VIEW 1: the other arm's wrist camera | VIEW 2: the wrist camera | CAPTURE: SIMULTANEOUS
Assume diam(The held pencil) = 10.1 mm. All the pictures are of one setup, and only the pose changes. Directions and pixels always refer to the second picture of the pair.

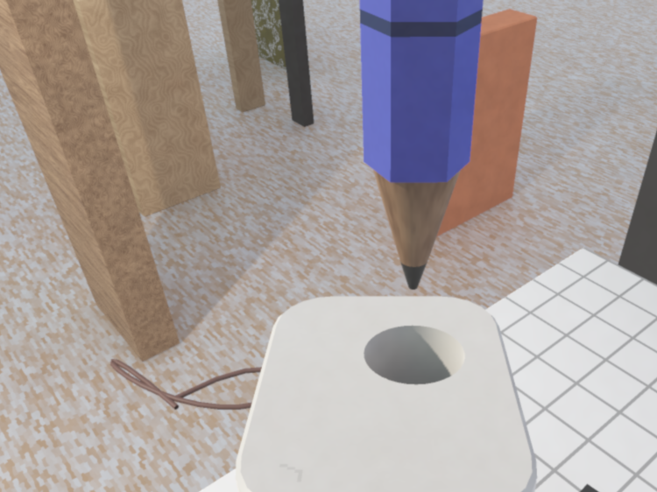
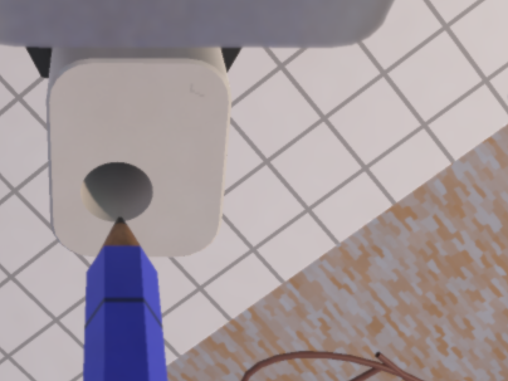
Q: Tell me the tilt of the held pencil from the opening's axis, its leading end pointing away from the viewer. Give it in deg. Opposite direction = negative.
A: 6
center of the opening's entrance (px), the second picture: (116, 192)
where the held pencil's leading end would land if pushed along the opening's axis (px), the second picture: (119, 183)

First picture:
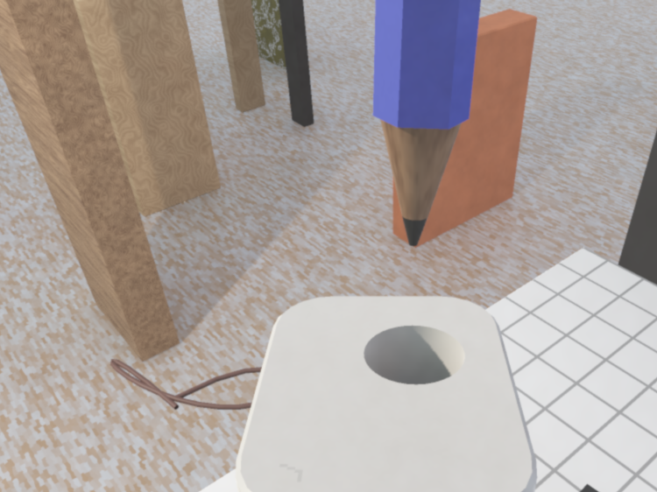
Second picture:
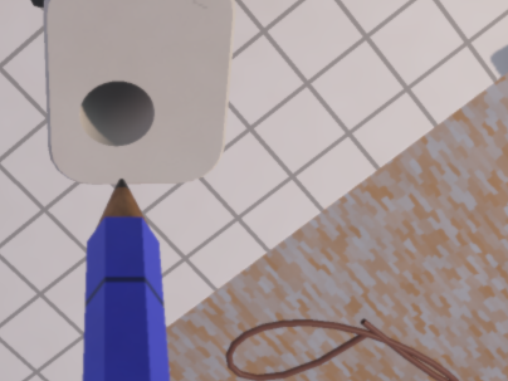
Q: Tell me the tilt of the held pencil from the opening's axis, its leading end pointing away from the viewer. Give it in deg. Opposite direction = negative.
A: -1
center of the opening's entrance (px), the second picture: (117, 114)
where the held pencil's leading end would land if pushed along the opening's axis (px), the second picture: (118, 140)

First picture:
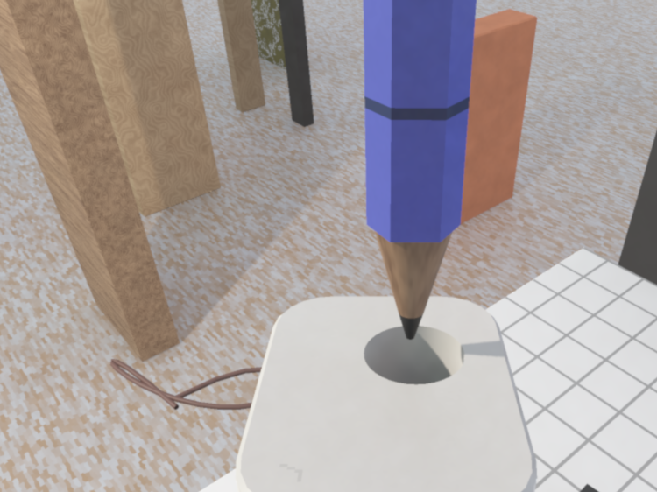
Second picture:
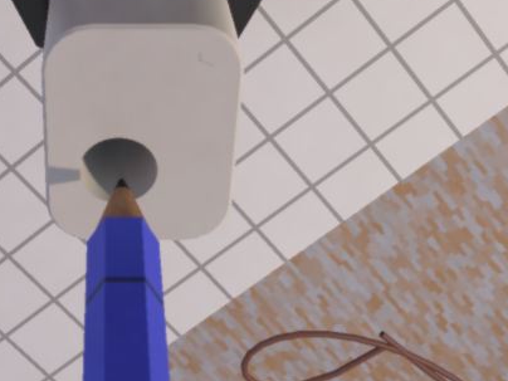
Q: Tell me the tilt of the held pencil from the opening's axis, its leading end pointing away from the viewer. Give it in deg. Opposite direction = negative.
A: 0
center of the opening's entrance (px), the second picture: (118, 171)
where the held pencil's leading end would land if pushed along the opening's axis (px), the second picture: (121, 174)

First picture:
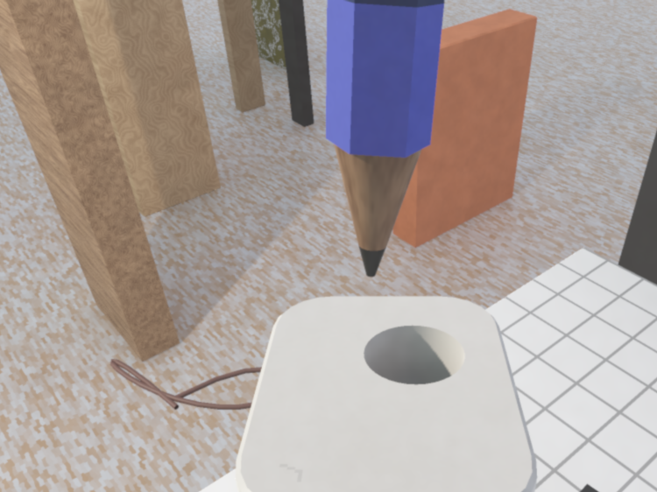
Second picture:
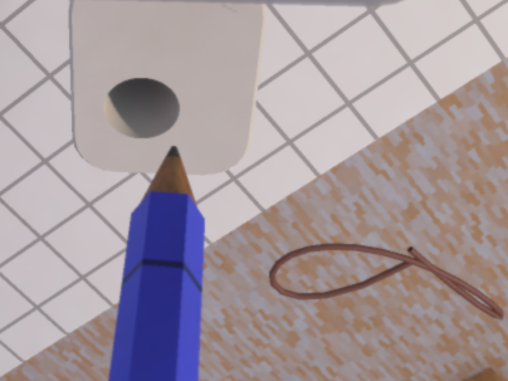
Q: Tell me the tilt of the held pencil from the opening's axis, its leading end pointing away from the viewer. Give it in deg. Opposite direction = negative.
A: 0
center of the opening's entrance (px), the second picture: (141, 108)
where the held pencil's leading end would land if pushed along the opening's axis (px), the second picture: (173, 101)
